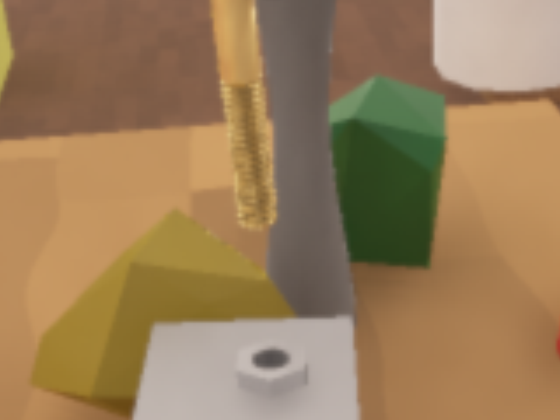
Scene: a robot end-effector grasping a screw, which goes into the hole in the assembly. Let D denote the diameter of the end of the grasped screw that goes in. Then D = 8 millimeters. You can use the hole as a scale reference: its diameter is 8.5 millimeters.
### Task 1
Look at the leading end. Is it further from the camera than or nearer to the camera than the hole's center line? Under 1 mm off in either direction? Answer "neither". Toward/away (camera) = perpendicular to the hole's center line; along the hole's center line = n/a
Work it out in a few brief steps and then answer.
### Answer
Leading end at (258, 221), hole at (270, 358)
Gap along the axis ≈ 30.4 mm
Pushed straight in, it lands at (267, 349)
Its miss has a component of 9.4 px further from the camera
Scale that way ≈ 2.39 px/mm
Offset = 9.4 / 2.39 = 3.9 mm
Final answer: further
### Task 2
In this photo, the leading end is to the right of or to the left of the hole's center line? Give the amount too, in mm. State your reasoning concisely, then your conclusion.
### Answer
Leading end at (258, 221), hole at (270, 358)
Gap along the axis ≈ 30.4 mm
Pushed straight in, it lands at (267, 349)
Its miss has a component of 2.5 px to the left
Scale that way ≈ 4.59 px/mm
Offset = 2.5 / 4.59 = 0.5 mm
Final answer: 0.5 mm left
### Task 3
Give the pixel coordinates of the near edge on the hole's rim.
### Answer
(271, 369)
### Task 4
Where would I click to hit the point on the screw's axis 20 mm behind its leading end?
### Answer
(246, 124)
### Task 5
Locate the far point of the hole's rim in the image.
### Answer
(270, 348)
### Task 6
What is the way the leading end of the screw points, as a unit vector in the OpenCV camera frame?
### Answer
[0.07, 0.79, 0.61]
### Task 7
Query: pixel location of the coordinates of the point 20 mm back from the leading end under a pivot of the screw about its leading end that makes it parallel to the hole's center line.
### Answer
(251, 124)
